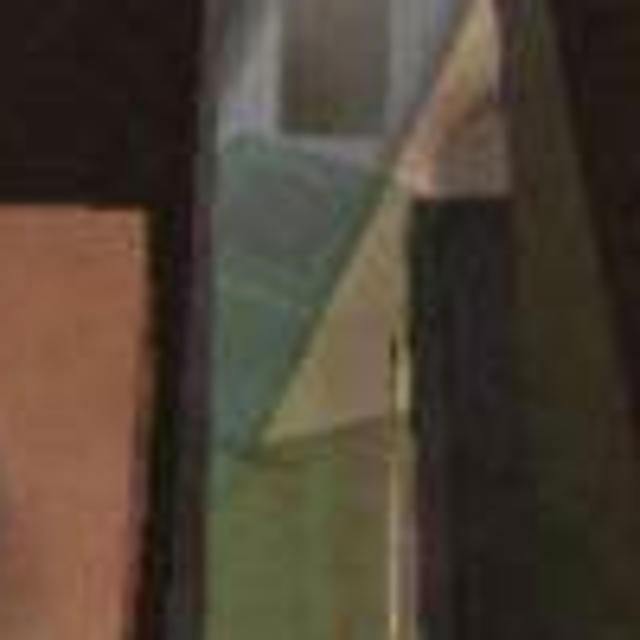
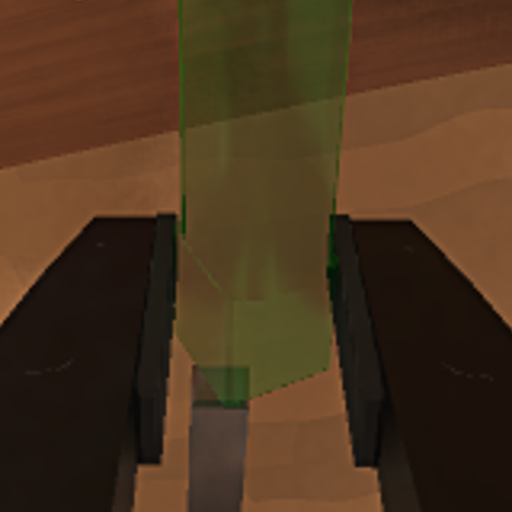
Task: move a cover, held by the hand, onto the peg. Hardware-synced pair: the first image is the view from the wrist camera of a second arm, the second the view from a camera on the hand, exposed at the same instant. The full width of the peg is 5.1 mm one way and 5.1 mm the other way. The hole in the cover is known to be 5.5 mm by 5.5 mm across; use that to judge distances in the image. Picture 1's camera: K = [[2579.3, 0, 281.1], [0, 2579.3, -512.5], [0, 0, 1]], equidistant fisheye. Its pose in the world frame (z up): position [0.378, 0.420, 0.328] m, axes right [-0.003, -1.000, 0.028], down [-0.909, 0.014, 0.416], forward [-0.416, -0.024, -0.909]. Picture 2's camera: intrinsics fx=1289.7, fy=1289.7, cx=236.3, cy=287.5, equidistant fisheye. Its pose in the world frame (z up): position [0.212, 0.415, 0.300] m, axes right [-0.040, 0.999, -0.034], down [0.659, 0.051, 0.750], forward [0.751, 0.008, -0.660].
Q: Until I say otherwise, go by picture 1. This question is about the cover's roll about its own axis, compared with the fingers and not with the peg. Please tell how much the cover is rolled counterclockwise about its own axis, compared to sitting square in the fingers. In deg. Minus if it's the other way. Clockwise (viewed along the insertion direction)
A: 27.6
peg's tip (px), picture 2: [220, 383]
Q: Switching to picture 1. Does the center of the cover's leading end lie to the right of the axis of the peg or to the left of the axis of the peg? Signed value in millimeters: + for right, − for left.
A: -2.4
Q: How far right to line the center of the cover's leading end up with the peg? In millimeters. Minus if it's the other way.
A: 2.4
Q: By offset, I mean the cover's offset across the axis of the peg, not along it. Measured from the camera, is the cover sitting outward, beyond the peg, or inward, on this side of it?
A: Inward
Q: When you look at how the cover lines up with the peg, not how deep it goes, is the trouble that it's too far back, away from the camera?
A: No
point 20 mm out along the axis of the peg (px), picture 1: [326, 374]
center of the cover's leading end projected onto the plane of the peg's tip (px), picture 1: [279, 133]
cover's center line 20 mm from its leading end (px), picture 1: [290, 473]
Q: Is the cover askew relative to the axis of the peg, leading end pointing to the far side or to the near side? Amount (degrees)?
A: 1.3 degrees to the far side
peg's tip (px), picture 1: [331, 107]
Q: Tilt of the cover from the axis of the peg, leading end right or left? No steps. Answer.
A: left
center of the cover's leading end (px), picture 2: [251, 350]
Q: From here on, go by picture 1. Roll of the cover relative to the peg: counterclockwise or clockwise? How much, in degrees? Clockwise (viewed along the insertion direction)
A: 27.6 degrees counterclockwise
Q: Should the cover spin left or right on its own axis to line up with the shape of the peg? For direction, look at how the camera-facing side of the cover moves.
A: right
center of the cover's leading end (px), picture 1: [279, 217]
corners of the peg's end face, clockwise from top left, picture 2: [197, 365], [243, 367], [243, 400], [196, 399]
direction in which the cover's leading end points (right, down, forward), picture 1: [-0.03, -0.87, -0.49]
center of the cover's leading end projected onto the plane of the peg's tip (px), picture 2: [247, 398]
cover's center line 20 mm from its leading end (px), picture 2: [257, 159]
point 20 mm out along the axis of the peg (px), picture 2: [229, 203]
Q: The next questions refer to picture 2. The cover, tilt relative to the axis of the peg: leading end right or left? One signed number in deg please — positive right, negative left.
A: 1.5
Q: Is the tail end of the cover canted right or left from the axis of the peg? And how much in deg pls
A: 1.5 degrees left
